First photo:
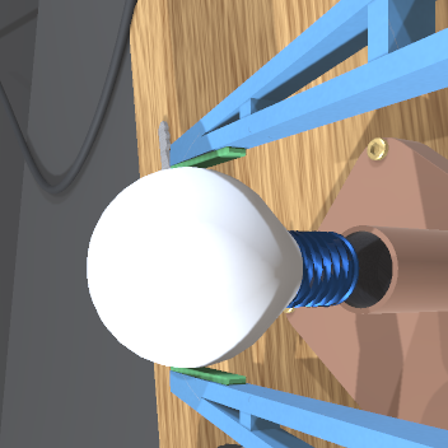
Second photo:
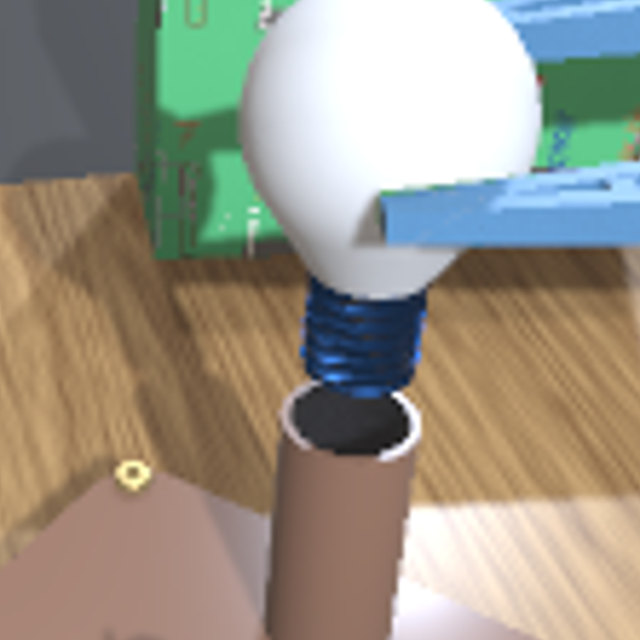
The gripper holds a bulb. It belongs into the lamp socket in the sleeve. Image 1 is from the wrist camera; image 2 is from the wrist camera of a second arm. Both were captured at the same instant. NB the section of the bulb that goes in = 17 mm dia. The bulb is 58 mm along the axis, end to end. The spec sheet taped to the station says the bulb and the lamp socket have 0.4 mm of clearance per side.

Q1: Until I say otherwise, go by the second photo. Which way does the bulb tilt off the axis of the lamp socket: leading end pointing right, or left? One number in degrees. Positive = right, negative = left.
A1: 0
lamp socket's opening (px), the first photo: (359, 269)
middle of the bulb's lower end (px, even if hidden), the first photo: (331, 269)
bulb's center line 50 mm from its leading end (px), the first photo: (138, 267)
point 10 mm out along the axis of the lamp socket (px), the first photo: (328, 269)
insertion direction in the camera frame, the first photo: [0.87, 0.00, 0.49]
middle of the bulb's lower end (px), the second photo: (358, 365)
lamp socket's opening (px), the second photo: (350, 418)
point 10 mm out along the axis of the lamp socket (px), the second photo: (356, 362)
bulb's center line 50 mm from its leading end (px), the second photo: (396, 42)
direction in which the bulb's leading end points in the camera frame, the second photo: [-0.01, 0.83, 0.55]
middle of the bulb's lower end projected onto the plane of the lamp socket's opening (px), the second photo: (352, 418)
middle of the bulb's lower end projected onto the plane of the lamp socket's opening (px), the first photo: (360, 269)
